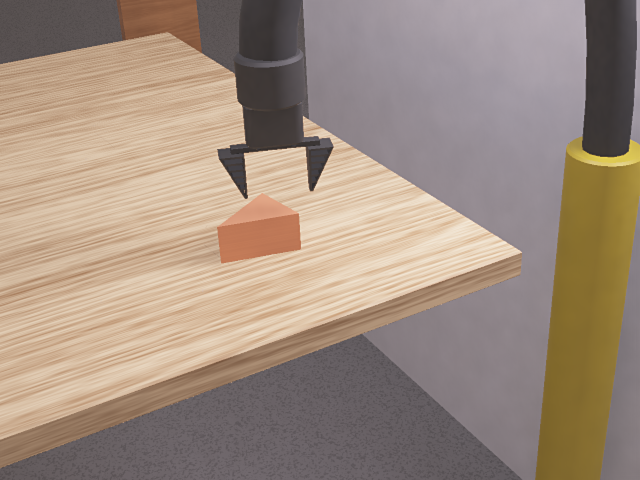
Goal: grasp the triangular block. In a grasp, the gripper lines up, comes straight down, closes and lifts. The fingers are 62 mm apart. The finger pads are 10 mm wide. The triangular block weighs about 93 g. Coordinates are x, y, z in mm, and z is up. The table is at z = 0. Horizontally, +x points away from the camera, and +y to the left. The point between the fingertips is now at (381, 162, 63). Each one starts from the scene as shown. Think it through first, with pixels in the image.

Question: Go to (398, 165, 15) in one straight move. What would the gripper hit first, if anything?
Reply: Path of the gripper's tip: (278, 193) to (279, 227)
Height above the table: 63 mm to 15 mm
After 23 mm, a finger hits the triangular block at (248, 214).
Answer: The triangular block

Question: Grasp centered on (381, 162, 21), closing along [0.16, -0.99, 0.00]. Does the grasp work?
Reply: Open fingertips: (250, 233) and (311, 226)
Their height above the table: 21 mm
Way in: a finger hits the triangular block at (249, 218).
Answer: No

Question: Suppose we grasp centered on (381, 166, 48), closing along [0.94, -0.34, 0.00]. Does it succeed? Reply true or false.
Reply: Open fingertips: (263, 220) and (286, 193)
Their height above the table: 48 mm
Way in: clear.
Between the pads: nothing. They close 7 mm short of it.
Answer: false

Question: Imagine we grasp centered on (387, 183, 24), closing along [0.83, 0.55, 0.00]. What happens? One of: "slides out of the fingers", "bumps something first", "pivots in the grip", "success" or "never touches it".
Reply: Open fingertips: (245, 214) and (276, 236)
Their height above the table: 24 mm
Way in: clear.
The fingers overlap it by 18 mm from their tips.
Width at the pads: 48 mm
Once gripped, the pads press on it about 25° from head-on.
Weight: about 93 g
Center of mass: (261, 228), 1 mm horizontally from the middle of where it's gripped
The pads can hold that.
Answer: success

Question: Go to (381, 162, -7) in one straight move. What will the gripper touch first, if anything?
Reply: Path of the gripper's tip: (278, 193) to (283, 254)
Height above the table: 63 mm to -7 mm
After 22 mm, a finger hits the triangular block at (249, 218).
Answer: The triangular block

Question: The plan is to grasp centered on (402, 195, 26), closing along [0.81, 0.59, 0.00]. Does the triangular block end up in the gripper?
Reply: Open fingertips: (234, 207) and (266, 228)
Their height above the table: 26 mm
Way in: a finger hits the triangular block at (269, 213).
Answer: No.
